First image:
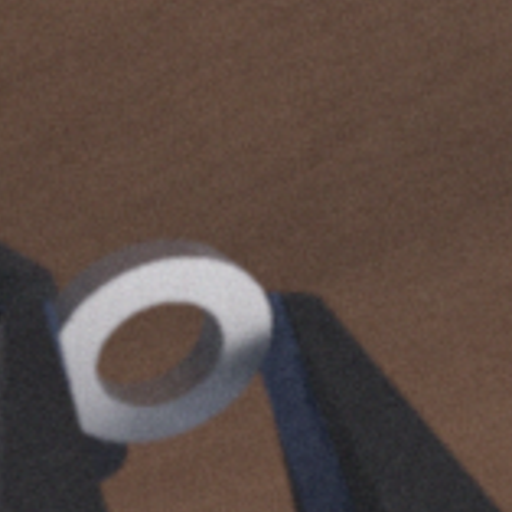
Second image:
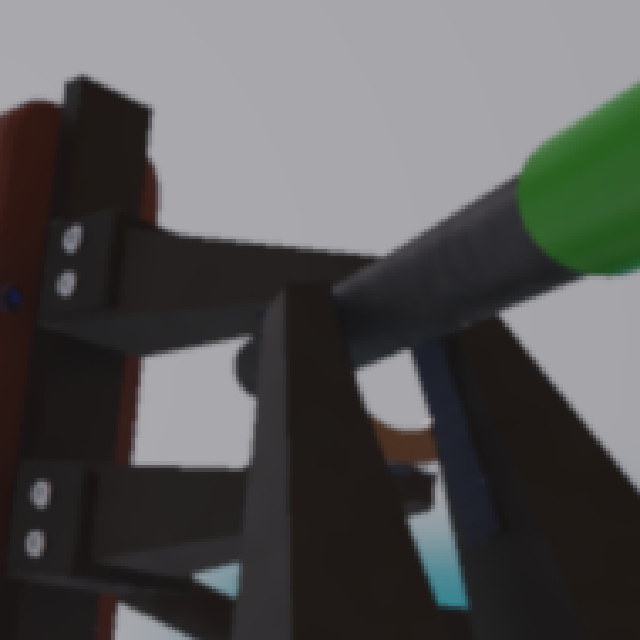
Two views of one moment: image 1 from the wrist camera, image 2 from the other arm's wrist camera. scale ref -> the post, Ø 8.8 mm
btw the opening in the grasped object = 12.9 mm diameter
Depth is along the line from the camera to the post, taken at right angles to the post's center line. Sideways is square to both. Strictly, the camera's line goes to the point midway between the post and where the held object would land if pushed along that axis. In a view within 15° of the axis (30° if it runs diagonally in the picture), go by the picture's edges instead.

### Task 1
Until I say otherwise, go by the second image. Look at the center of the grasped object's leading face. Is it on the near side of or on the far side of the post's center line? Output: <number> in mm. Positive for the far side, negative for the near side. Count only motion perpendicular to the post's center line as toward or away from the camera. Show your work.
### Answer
The second image: leading end at (405, 379), post at (268, 368)
The first image: leading end at (140, 332), post at (89, 458)
Let g be the gap along the axis, d the offset away from the second image's camera, and s the offset downward in the second image
s ≈ 7.7 mm
In the second image it looks -13.6 mm out along the axis: 0.39 g - 0.92 d + 0.07 s = -13.6
In the first image it looks -9.0 mm out along the axis: 0.7 g - 0.3 d - 0.65 s = -9.0
Solving: g = 1.1 mm, d = 15.8 mm
Answer: 15.8
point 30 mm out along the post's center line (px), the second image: (197, 405)
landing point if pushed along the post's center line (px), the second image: (409, 377)
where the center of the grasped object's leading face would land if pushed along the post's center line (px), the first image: (136, 327)
